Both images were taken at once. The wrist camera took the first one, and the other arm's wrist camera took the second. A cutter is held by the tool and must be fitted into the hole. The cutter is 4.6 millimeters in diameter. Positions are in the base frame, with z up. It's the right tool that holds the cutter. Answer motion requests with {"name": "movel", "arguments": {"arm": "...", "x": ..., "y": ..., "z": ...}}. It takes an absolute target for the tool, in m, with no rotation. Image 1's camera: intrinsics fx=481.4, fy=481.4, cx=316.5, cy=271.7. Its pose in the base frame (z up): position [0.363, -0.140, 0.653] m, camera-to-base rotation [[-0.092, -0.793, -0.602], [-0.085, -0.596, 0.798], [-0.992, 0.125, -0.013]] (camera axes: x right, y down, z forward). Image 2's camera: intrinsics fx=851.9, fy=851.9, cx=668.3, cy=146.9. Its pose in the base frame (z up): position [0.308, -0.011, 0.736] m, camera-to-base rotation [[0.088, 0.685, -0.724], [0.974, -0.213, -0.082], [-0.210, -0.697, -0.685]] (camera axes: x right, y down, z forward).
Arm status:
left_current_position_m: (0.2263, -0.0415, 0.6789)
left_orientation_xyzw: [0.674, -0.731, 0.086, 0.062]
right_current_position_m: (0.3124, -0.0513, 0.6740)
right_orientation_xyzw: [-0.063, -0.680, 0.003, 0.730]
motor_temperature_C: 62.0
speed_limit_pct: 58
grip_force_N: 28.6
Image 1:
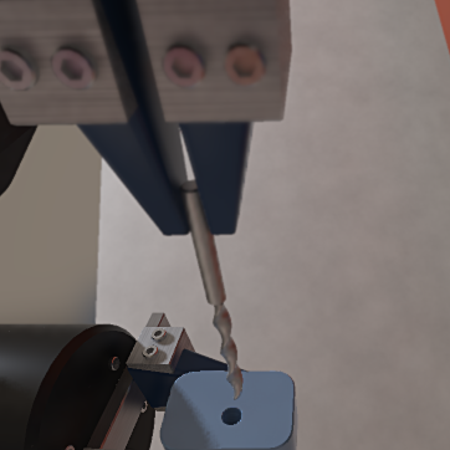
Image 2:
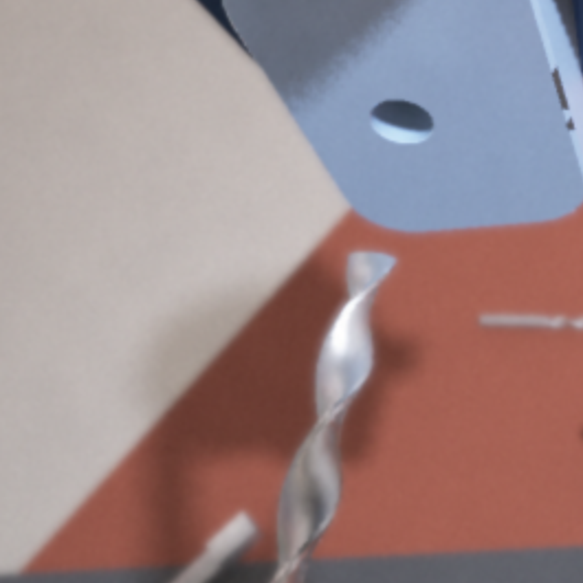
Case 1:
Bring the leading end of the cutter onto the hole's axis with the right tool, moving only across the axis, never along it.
{"name": "movel", "arguments": {"arm": "right", "x": 0.3128, "y": -0.0495, "z": 0.6777}}
